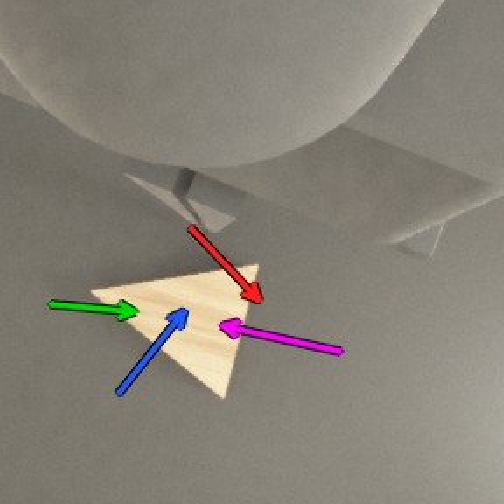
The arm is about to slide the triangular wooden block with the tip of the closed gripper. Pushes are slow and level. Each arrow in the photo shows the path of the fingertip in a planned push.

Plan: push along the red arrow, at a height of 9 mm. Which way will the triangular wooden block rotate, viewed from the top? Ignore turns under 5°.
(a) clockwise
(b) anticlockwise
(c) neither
a
